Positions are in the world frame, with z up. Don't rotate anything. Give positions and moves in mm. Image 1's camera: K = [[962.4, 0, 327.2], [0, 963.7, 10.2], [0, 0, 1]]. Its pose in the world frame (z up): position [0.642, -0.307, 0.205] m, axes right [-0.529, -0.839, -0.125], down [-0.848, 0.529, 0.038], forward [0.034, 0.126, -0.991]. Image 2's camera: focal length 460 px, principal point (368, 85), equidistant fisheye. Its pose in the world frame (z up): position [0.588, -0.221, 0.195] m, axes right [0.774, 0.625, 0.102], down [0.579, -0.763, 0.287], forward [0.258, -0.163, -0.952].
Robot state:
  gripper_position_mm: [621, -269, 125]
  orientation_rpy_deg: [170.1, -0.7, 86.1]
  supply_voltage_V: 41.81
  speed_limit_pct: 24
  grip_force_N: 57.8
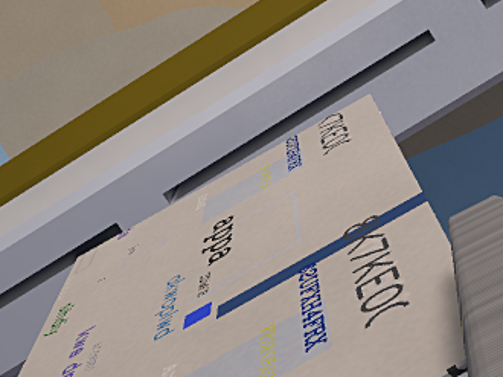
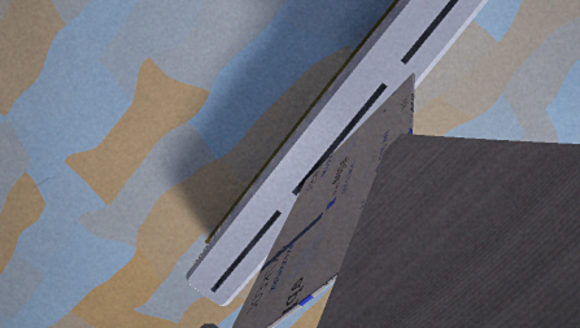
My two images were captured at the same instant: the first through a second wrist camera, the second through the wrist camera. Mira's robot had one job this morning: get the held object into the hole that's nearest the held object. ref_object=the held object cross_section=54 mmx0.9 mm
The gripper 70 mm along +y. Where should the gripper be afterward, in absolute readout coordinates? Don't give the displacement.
[621, -199, 125]
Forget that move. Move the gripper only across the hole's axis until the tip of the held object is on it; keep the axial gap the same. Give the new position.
[620, -281, 125]
